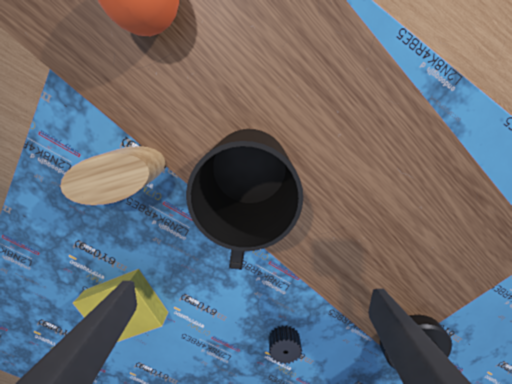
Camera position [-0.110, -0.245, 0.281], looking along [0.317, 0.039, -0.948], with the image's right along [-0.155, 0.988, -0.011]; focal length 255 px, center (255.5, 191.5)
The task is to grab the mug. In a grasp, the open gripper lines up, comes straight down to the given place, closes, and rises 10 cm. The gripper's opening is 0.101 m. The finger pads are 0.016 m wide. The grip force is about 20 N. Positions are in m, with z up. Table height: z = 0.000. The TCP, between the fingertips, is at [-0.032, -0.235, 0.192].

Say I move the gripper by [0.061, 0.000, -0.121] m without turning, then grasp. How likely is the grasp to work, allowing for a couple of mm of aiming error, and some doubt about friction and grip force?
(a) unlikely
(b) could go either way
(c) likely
c

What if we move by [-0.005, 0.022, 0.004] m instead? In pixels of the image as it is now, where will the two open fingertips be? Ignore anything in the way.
[183, 298] and [429, 306]
